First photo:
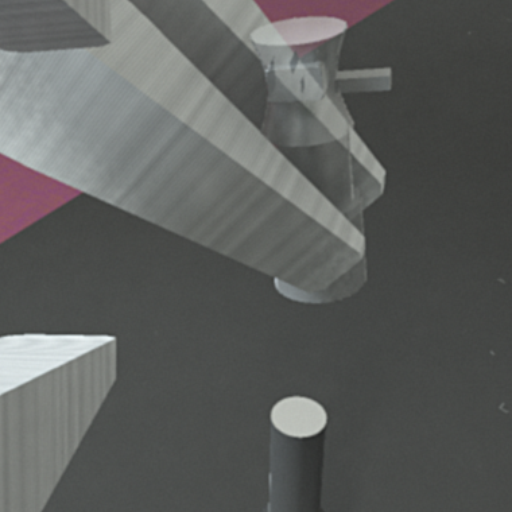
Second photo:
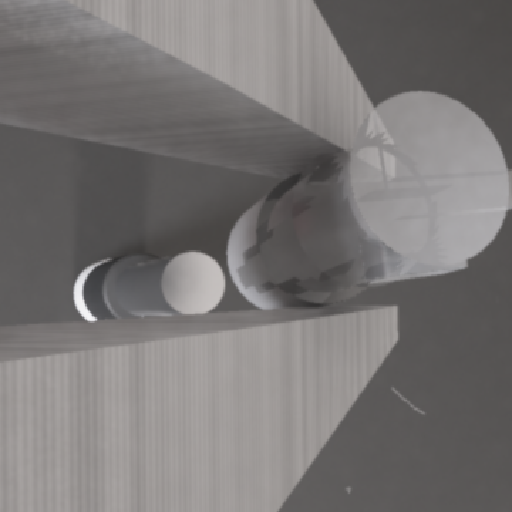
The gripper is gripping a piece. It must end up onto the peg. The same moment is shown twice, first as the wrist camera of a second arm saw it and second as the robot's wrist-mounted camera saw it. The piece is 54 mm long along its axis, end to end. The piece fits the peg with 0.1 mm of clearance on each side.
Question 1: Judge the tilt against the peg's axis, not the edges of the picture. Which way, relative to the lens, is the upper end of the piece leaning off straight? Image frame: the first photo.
Away from the lens
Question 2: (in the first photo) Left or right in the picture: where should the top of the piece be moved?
Right
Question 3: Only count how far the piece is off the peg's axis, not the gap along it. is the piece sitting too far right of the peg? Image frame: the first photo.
yes
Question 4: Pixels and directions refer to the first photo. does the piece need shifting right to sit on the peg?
no
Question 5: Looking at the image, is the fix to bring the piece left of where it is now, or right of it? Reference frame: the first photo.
The fix is to bring it left.
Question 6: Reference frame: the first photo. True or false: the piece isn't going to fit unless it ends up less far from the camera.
True
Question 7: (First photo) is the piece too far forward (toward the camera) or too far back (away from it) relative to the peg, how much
too far back, 2.3 mm
